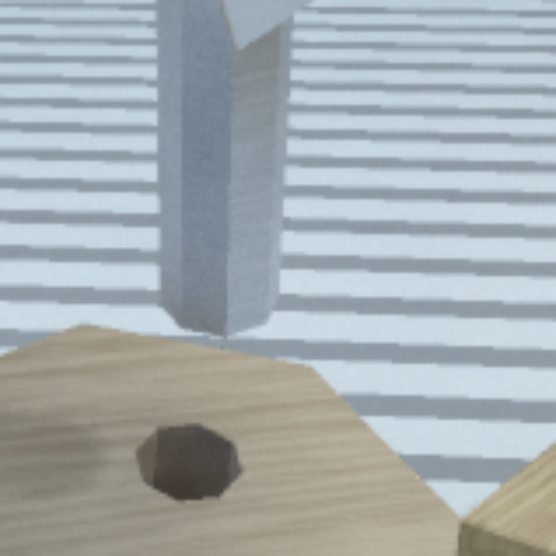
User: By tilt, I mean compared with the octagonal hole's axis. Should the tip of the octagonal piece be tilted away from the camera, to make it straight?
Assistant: Yes
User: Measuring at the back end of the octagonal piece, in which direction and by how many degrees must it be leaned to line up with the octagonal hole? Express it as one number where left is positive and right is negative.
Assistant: -5°
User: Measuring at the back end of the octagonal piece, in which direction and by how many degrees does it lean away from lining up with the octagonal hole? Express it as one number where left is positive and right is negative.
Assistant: +5°
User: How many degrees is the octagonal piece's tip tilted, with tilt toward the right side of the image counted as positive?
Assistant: 5°
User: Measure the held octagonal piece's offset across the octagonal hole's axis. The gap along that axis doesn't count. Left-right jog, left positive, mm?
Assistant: 2.0 mm
